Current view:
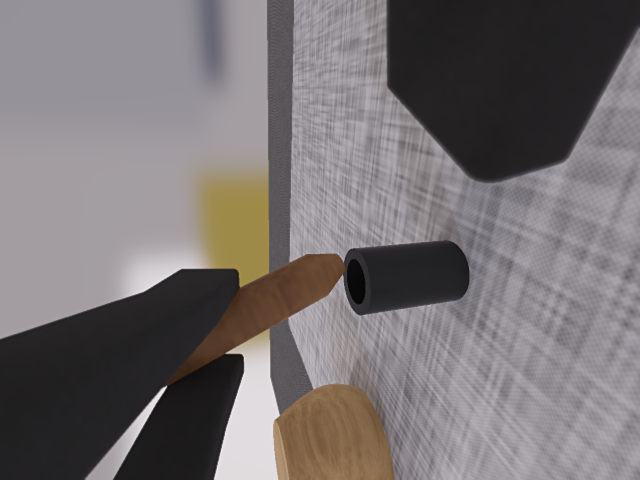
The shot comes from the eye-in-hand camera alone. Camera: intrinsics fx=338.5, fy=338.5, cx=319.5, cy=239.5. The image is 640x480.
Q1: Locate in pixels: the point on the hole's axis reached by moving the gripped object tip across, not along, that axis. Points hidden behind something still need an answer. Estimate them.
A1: [337, 283]

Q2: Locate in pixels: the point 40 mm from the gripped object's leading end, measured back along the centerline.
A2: [241, 314]

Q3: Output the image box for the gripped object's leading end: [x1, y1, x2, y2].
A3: [333, 253, 345, 271]

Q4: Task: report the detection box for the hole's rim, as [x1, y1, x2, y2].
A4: [346, 258, 365, 304]

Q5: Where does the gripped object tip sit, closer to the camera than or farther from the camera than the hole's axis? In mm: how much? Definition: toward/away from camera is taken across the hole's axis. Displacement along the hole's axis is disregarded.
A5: closer, 4.9 mm

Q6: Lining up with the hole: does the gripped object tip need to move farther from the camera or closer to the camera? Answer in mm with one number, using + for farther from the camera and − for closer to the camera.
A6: 4.9

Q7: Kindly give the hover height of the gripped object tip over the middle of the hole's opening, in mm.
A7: 7.6 mm

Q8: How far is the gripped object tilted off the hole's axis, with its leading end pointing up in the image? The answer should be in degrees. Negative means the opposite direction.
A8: 21

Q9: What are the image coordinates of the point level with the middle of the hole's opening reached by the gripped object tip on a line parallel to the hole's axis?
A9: [358, 260]

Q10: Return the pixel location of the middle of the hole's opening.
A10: [355, 281]

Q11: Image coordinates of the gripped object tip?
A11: [339, 262]

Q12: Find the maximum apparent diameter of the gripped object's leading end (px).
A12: 21 px

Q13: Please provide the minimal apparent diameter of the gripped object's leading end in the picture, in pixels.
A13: 7 px

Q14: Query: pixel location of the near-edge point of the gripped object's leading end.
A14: [343, 261]
